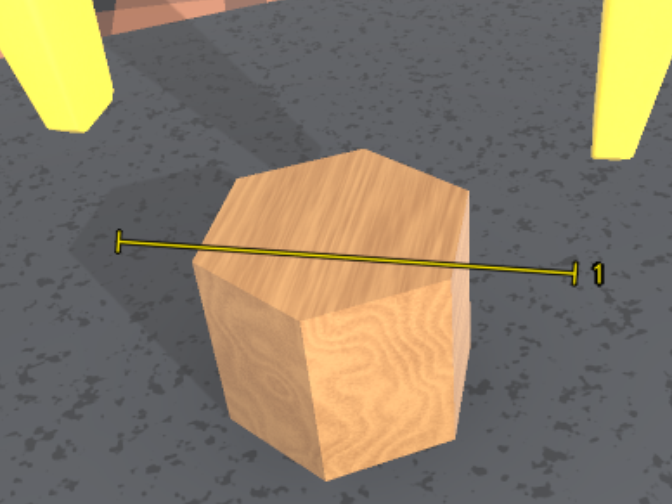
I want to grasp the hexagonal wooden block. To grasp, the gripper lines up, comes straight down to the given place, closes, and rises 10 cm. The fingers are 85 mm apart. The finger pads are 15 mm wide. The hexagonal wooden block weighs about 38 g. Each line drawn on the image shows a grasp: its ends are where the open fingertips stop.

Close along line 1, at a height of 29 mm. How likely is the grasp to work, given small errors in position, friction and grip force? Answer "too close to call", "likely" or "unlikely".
likely
